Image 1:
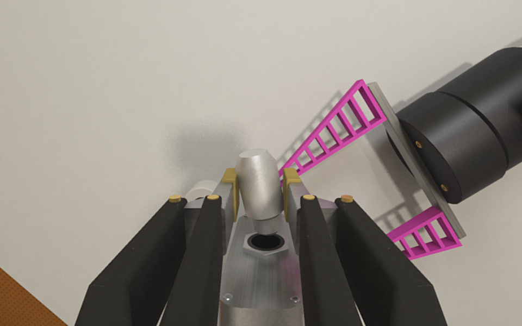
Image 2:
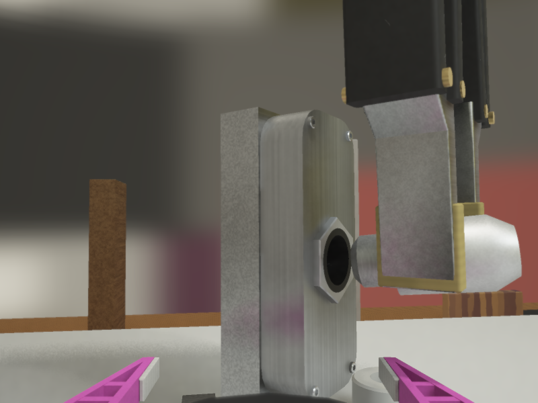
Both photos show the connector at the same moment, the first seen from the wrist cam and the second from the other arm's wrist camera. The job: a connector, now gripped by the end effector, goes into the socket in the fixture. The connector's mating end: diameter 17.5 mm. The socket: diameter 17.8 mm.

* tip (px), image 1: (269, 229)
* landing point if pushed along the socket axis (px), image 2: (335, 260)
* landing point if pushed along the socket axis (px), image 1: (269, 241)
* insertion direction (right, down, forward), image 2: [-0.82, 0.03, 0.57]
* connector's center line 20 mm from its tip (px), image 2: (416, 257)
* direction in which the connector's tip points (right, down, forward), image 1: [0.20, 0.93, 0.31]
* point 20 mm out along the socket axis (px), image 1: (266, 210)
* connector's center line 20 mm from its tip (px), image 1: (263, 199)
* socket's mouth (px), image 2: (338, 260)
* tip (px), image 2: (355, 261)

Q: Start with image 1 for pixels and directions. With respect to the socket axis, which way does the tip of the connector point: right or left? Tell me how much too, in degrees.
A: 11° right
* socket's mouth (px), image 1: (265, 241)

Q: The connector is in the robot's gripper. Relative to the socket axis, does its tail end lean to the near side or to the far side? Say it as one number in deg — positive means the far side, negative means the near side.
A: -5

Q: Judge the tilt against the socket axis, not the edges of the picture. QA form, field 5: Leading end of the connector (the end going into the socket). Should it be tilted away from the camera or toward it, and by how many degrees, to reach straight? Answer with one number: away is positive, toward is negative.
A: -5°
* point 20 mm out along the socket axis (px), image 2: (393, 262)
